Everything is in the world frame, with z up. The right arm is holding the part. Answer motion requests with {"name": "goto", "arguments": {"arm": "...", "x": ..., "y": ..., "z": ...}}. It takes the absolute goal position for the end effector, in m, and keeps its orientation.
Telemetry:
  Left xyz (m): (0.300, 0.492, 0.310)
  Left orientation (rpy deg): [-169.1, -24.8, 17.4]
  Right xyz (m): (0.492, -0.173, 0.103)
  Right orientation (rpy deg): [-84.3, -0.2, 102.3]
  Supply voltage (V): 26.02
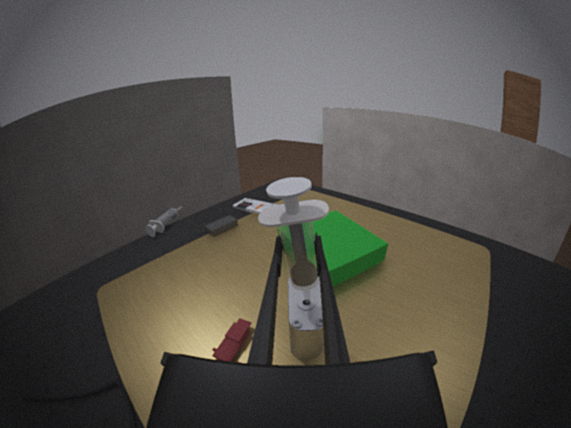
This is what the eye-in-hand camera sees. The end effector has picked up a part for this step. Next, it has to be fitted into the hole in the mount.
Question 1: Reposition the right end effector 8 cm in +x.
{"name": "goto", "arguments": {"arm": "right", "x": 0.572, "y": -0.173, "z": 0.103}}

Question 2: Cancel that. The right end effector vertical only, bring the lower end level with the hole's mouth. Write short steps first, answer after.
Now at (0.492, -0.173, 0.103)
Move by (0.000, 0.000, -0.003)
x: 0.492 + 0.000 = 0.492
y: -0.173 + 0.000 = -0.173
z: 0.103 - 0.003 = 0.100
Answer: {"name": "goto", "arguments": {"arm": "right", "x": 0.492, "y": -0.173, "z": 0.100}}
